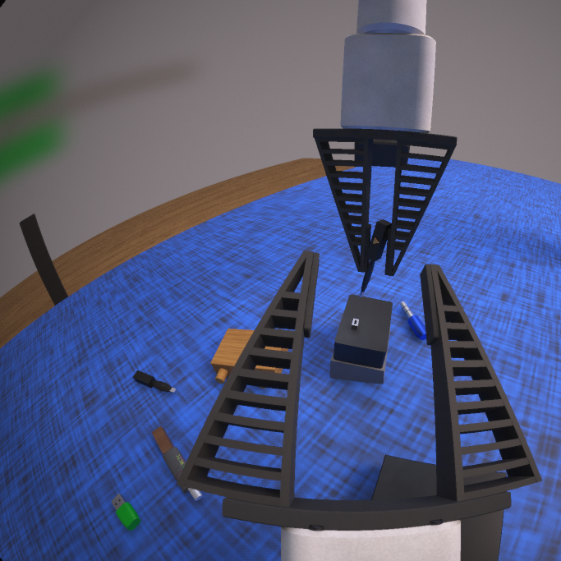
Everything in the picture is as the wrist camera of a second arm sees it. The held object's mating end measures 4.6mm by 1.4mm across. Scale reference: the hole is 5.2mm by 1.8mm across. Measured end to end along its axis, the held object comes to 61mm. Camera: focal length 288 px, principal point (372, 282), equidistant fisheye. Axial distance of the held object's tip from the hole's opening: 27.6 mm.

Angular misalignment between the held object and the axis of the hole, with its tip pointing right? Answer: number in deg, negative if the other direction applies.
-8
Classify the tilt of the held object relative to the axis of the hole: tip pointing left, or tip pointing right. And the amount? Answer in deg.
8° left
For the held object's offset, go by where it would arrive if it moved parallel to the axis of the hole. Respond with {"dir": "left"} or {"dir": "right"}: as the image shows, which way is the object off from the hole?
{"dir": "right"}
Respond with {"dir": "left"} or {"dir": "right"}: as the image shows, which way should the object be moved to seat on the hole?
{"dir": "left"}
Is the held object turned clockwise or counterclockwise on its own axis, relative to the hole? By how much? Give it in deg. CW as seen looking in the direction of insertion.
Unclear from this view: somewhere between 47° clockwise and 15° counterclockwise. I'd look again from closer, or from another side.
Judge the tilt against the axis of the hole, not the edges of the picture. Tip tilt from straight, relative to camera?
5° toward the camera.
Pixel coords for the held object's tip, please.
(361, 296)
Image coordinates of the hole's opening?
(355, 322)
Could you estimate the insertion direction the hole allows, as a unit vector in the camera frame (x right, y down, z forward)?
[-0.14, 0.82, 0.56]
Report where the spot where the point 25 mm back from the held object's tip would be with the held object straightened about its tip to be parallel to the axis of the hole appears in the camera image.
(365, 268)
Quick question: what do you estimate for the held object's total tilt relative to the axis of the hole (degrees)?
9
